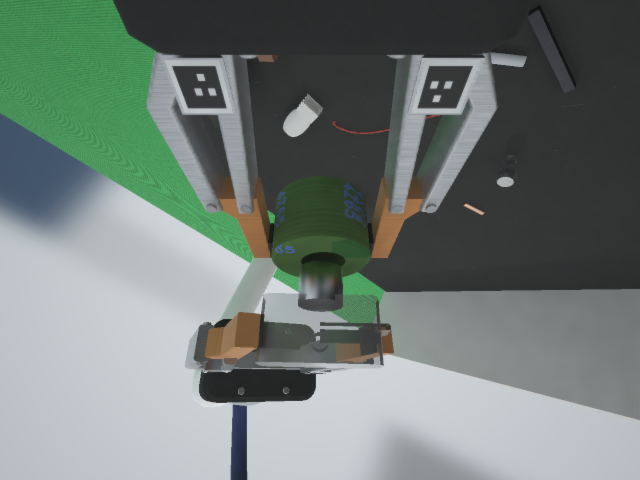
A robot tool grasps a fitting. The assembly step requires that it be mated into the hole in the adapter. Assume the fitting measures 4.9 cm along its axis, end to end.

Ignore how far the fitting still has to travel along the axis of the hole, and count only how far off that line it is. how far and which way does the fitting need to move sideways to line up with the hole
1 mm right
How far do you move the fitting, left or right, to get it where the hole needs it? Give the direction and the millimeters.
1 mm right
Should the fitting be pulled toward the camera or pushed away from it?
pulled
